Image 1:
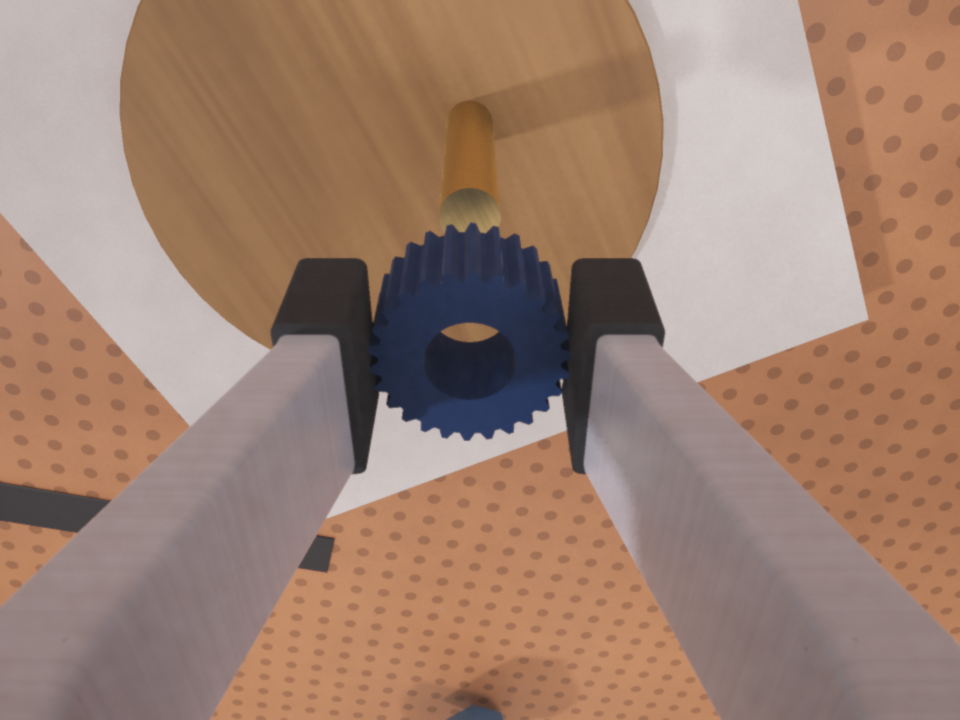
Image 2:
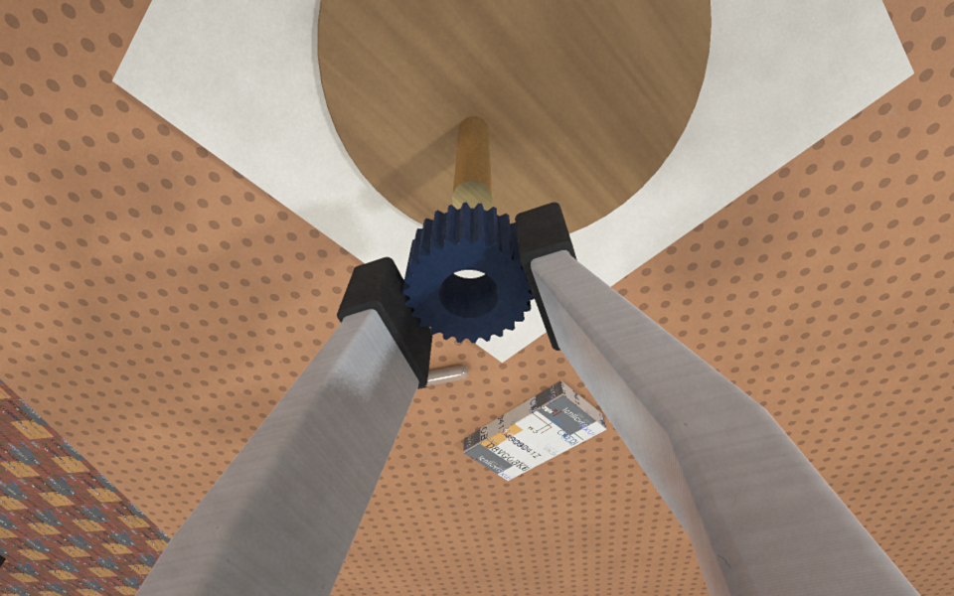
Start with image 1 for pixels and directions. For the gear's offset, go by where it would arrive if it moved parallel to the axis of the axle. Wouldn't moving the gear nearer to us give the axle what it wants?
Yes
